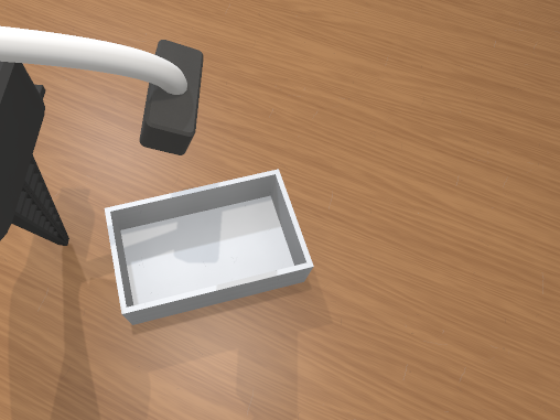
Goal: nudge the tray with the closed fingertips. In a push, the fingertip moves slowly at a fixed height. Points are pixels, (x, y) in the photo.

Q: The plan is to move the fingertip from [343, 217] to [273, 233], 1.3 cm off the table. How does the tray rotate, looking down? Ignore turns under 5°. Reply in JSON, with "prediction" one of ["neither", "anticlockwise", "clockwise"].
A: {"prediction": "neither"}
